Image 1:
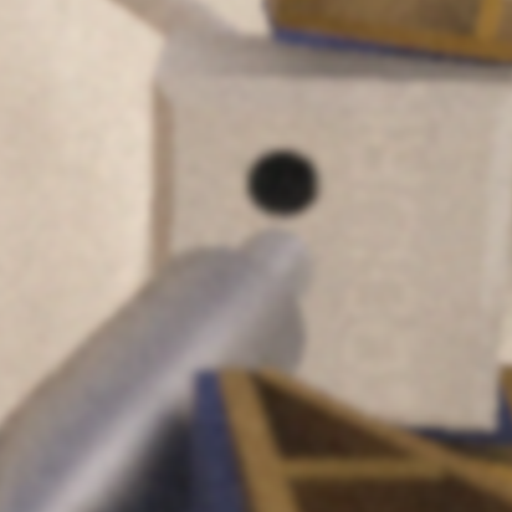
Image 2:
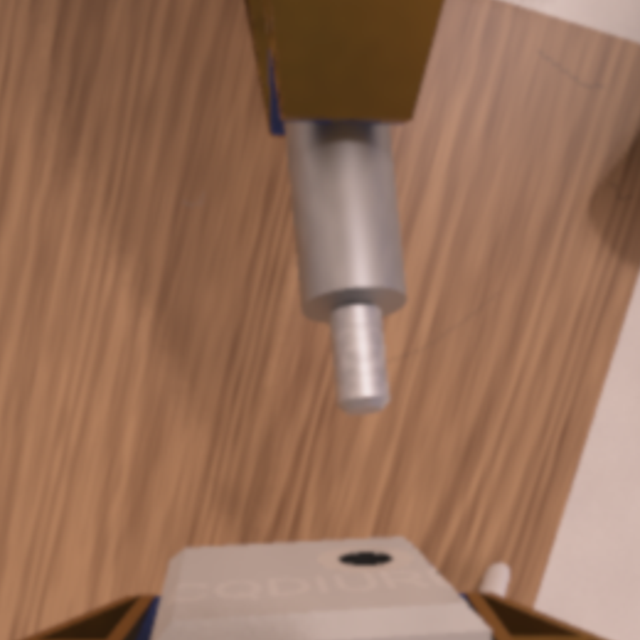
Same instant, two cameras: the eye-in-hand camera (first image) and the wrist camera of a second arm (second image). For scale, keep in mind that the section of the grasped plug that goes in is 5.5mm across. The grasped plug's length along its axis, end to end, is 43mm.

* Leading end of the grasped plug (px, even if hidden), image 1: (281, 260)
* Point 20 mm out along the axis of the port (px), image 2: (363, 369)
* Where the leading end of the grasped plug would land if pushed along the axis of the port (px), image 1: (288, 184)
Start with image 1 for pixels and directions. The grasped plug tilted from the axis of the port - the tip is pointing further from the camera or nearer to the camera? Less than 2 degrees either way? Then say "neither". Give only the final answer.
Nearer
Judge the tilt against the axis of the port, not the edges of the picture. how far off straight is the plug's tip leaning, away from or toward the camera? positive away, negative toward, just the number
-3°
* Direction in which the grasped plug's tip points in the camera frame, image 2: [0.09, 0.99, -0.08]
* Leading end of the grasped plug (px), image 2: (363, 410)
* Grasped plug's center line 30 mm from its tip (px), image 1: (99, 464)
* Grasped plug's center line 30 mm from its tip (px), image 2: (337, 131)
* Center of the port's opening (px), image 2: (365, 558)
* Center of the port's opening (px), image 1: (283, 183)
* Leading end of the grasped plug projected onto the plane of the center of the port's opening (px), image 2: (365, 559)
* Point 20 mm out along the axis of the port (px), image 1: (273, 281)
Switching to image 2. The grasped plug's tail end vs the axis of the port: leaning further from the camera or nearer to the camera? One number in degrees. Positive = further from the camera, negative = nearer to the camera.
17
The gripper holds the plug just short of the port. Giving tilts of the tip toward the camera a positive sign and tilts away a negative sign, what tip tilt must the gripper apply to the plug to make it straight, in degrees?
-17°
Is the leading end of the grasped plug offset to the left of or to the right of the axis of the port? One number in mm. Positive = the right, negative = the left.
0.0
